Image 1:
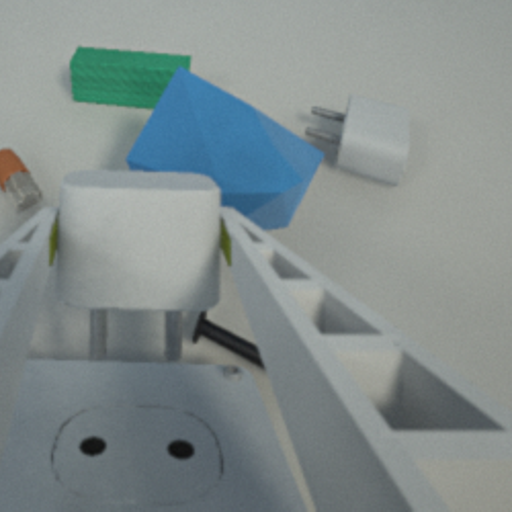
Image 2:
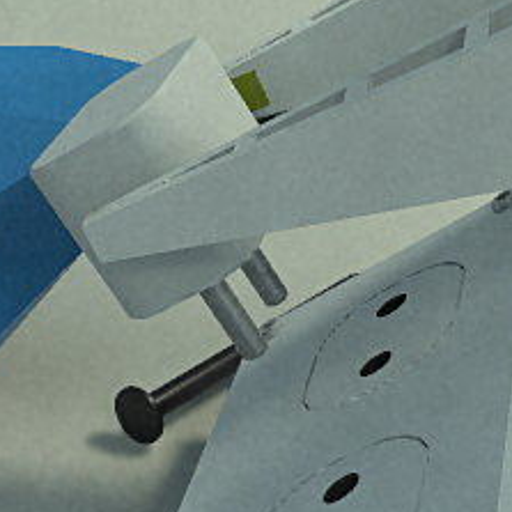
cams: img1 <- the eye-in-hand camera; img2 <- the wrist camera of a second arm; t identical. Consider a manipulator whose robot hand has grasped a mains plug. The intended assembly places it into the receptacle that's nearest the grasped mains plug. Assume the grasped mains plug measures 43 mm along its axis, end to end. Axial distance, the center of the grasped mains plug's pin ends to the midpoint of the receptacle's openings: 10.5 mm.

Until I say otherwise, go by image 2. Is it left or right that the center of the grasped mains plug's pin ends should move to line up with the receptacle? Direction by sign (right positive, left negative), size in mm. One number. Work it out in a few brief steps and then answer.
Tip at [268, 326], receptacle at [383, 333]
Gap along the axis ≈ 10.5 mm
Pushed straight in, it lands at [306, 376]
Its miss has a component of 87.7 px left
Scale that way ≈ 6.28 px/mm
Offset = 87.7 / 6.28 = 14.0 mm
Answer: +14.0
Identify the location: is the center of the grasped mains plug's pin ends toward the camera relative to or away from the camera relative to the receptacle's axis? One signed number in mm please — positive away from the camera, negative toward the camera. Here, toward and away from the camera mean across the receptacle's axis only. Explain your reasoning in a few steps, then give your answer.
Image 2: tip at [268, 326], receptacle at [383, 333]
Image 1: tip at [135, 356], receptacle at [136, 447]
Let g be the gap along the axis, d the offset away from image 2's camera, and s the offset to the right in image 2
s ≈ -14.0 mm
In image 2 it looks 11.7 mm out along the axis: 0.94 g + 0.34 d + 0.01 s = 11.7
In image 1 it looks -0.4 mm across the axis (right is positive): 0.91 d + 0.41 s = -0.4
Solving: g = 10.5 mm, d = 5.9 mm
Answer: +5.9
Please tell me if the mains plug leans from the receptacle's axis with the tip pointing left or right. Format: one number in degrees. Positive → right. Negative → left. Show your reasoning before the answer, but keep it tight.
Tip at [268, 326]
30 mm back along its center line: [164, 171]
If it were straight, that would be at [155, 177]
The difference has a component of 11.0 px right
At about 6.51 px/mm, that's 11.0 / 6.51 = 1.7 mm
Its back end leans asin(1.7 / 30) = 3° that way, so its tip points left
Answer: -3
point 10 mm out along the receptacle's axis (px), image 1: [136, 395]
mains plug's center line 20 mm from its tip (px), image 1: [137, 272]
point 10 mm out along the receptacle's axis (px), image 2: [348, 284]
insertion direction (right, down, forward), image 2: [0.58, 0.76, 0.30]
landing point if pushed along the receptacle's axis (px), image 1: [135, 403]
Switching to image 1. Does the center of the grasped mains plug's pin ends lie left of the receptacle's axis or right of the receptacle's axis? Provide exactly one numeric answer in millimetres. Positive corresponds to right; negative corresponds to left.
-0.4
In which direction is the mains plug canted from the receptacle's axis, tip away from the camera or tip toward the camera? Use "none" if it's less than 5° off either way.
none
